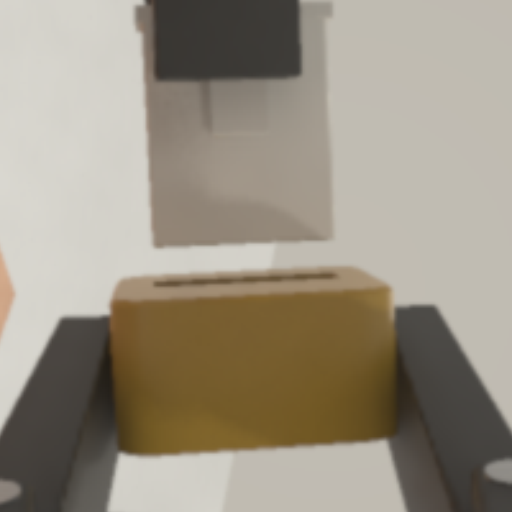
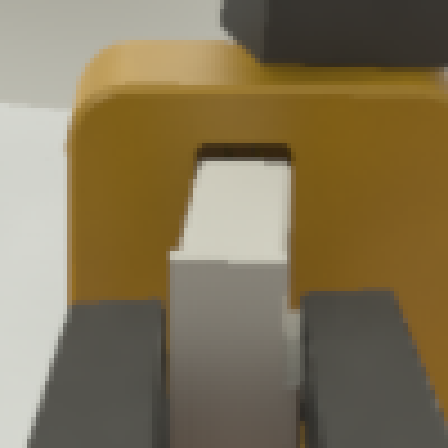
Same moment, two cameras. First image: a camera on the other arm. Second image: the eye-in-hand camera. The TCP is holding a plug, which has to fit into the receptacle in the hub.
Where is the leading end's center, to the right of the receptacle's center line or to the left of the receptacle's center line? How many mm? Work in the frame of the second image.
0.0 mm
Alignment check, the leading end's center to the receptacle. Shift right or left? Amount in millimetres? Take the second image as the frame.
0.0 mm
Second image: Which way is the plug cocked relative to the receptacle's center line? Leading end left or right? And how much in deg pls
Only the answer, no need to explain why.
3 degrees right
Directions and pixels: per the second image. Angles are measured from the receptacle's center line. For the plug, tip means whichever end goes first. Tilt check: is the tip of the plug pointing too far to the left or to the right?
right
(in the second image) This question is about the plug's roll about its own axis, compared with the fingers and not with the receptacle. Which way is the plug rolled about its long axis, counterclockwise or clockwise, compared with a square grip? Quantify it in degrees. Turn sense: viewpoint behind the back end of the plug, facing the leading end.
3 degrees clockwise
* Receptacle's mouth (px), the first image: [245, 279]
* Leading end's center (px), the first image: [243, 243]
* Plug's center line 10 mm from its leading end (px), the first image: [239, 165]
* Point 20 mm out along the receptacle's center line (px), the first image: [238, 122]
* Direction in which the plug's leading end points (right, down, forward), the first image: [0.05, 1.00, 0.04]
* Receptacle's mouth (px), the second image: [242, 278]
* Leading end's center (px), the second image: [243, 296]
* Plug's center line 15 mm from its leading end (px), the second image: [235, 357]
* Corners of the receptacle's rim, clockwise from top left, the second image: [195, 142], [292, 143], [287, 409], [194, 408]
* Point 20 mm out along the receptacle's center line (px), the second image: [247, 358]
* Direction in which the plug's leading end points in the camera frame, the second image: [0.01, -0.30, 0.95]
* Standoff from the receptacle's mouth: 4.6 mm
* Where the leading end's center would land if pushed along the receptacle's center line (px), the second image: [242, 279]
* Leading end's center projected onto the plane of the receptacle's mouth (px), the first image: [245, 279]
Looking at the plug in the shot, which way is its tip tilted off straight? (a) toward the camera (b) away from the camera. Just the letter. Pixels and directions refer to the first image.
a
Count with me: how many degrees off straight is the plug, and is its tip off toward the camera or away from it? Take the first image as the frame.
3 degrees, toward the camera.
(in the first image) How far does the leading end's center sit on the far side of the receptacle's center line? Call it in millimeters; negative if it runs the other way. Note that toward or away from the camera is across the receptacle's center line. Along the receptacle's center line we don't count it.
0.0
